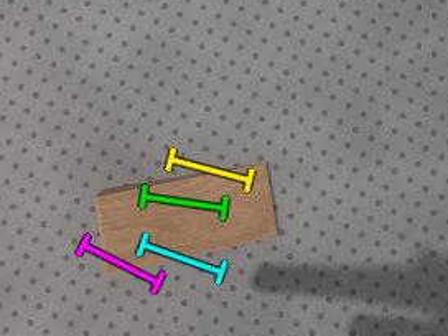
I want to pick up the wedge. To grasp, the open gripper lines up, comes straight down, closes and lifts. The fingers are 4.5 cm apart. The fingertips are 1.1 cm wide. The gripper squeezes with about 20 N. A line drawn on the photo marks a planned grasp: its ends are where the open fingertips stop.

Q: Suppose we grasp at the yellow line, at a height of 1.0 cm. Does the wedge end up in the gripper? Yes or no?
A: No
